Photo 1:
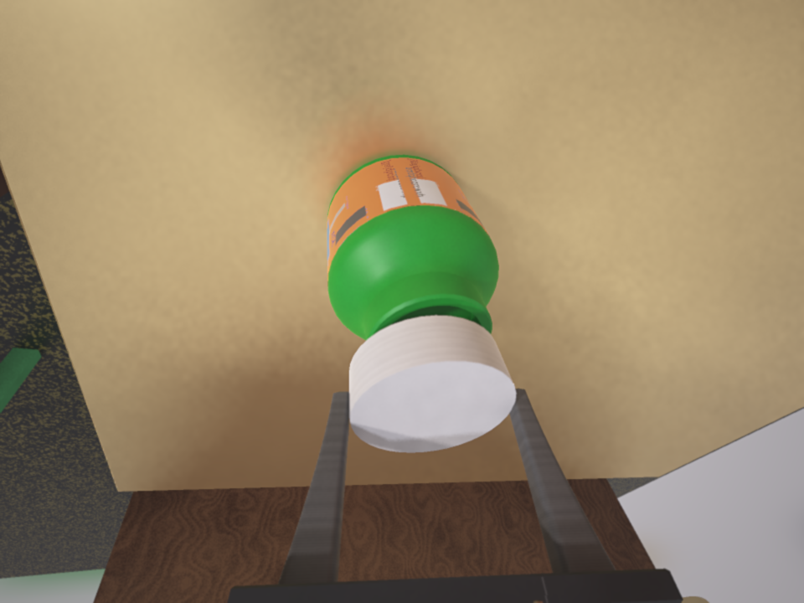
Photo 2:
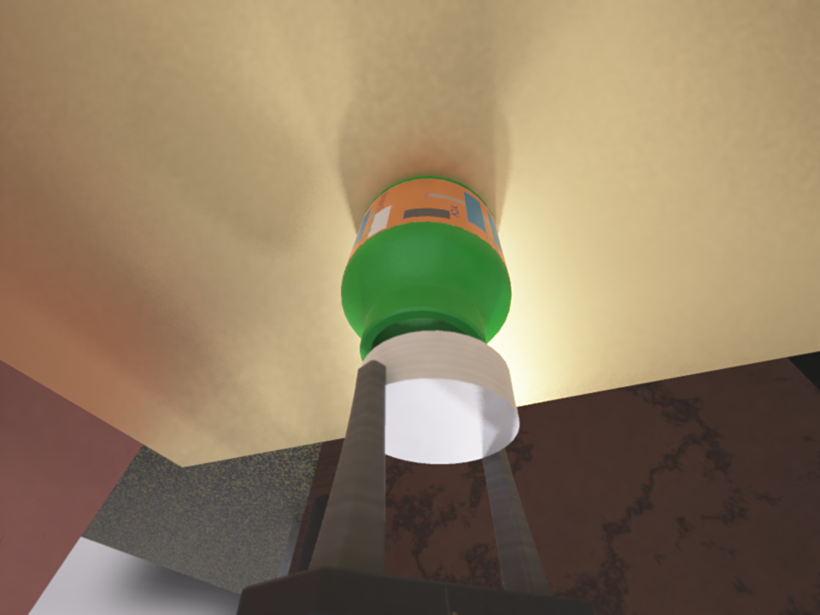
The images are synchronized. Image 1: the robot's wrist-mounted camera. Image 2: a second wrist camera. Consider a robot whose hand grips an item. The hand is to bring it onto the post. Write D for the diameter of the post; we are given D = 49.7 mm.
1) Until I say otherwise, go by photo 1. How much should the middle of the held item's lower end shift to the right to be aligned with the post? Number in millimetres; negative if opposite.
+4.9
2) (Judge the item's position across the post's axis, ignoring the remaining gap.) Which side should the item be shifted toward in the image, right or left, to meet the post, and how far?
Right, 4.9 mm
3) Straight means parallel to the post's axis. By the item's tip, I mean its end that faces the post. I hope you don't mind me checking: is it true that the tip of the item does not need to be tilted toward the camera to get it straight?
No
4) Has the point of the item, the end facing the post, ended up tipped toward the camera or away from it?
Away from it
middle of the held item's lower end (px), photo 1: (424, 368)
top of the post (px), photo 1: (430, 343)
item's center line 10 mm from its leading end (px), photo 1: (429, 391)
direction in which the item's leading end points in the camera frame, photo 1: [-0.12, -0.67, 0.73]
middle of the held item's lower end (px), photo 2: (434, 381)
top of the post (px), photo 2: (422, 357)
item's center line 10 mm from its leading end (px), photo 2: (433, 405)
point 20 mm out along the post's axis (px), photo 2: (421, 400)
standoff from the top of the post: 9.9 mm
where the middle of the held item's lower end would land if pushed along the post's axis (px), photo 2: (434, 361)
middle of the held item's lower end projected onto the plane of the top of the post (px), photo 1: (419, 347)
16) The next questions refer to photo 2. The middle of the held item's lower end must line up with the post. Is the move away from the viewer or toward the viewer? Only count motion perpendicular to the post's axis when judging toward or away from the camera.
toward
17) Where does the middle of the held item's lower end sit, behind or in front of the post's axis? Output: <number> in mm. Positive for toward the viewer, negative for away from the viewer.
-2.0
